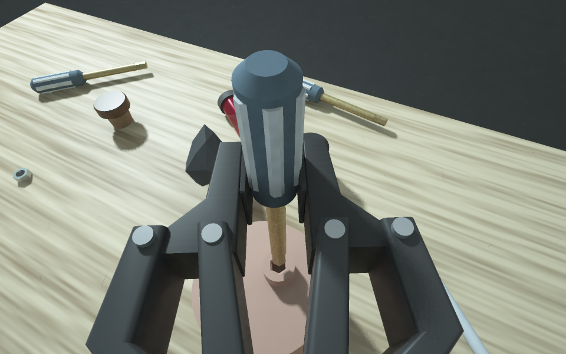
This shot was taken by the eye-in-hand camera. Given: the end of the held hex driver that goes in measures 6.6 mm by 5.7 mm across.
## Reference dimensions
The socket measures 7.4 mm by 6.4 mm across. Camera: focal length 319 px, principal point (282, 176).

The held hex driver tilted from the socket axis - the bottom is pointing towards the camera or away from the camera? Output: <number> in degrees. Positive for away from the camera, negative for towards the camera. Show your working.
If it were straight, the held hex driver would be seen about 21° from end-on
It's seen about 20° from end-on
Its top leans 21 - 20 = 1° towards the camera, so its bottom points away from the camera
Answer: +1
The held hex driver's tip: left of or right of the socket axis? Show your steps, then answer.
Bottom at (279, 259), socket at (278, 265)
Gap along the axis ≈ 5.5 mm
Pushed straight in, it lands at (279, 263)
Its miss has a component of 1.5 px right
Scale that way ≈ 2.13 px/mm
Offset = 1.5 / 2.13 = 0.7 mm
Answer: Right
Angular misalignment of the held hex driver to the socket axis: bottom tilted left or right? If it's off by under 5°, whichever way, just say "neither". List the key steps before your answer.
Bottom at (279, 259)
50 mm back along its center line: (275, 205)
If it were straight, that would be at (271, 203)
The difference has a component of 4.2 px right
At about 3.04 px/mm, that's 4.2 / 3.04 = 1.4 mm
Its top leans asin(1.4 / 50) = 2° that way, so its bottom points left
Answer: neither
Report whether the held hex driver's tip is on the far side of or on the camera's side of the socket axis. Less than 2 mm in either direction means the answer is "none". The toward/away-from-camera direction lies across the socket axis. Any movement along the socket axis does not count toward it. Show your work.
Bottom at (279, 259), socket at (278, 265)
Gap along the axis ≈ 5.5 mm
Pushed straight in, it lands at (279, 263)
Its miss has a component of 1.0 px away from the camera
Scale that way ≈ 2.06 px/mm
Offset = 1.0 / 2.06 = 0.5 mm
Answer: none
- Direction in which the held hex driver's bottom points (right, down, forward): [0.01, 0.57, 0.82]
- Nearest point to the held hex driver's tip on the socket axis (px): (277, 260)
